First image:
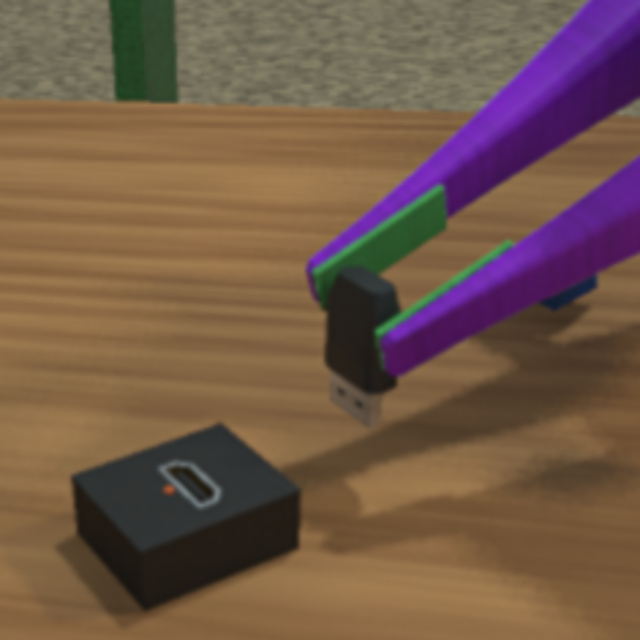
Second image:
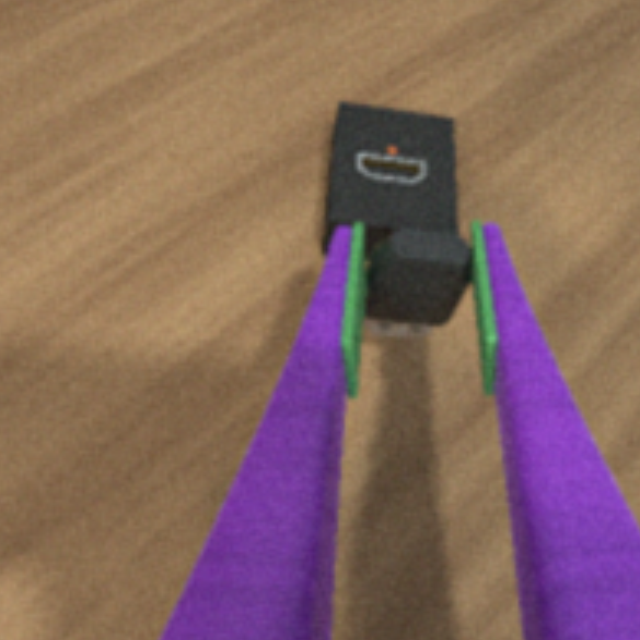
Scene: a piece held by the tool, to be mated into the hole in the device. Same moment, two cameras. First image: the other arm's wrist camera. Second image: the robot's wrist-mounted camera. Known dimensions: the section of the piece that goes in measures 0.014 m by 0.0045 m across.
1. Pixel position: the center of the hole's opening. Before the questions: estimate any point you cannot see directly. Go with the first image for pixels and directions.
[192, 482]
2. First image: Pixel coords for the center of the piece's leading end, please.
[357, 412]
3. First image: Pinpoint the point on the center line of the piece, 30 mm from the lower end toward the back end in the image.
[366, 283]
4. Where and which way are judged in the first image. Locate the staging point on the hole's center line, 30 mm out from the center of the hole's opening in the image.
[188, 349]
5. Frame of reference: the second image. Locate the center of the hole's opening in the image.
[391, 168]
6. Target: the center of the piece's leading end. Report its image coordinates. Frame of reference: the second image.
[396, 327]
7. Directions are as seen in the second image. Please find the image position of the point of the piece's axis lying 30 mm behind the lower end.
[430, 249]
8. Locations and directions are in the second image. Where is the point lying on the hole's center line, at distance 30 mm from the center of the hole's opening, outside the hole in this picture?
[419, 79]
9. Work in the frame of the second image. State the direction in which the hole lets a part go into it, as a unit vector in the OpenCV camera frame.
[-0.25, 0.54, 0.80]
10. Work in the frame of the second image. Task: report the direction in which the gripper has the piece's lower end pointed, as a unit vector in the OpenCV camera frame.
[-0.25, 0.54, 0.80]
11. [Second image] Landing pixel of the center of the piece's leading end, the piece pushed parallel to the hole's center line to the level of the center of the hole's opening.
[395, 329]
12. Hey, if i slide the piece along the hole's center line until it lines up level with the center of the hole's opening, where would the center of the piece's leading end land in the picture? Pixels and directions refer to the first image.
[356, 417]
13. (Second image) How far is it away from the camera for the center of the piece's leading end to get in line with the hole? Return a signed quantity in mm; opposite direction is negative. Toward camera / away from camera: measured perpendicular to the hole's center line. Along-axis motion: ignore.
40
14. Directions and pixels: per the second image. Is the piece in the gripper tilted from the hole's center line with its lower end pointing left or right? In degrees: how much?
0°
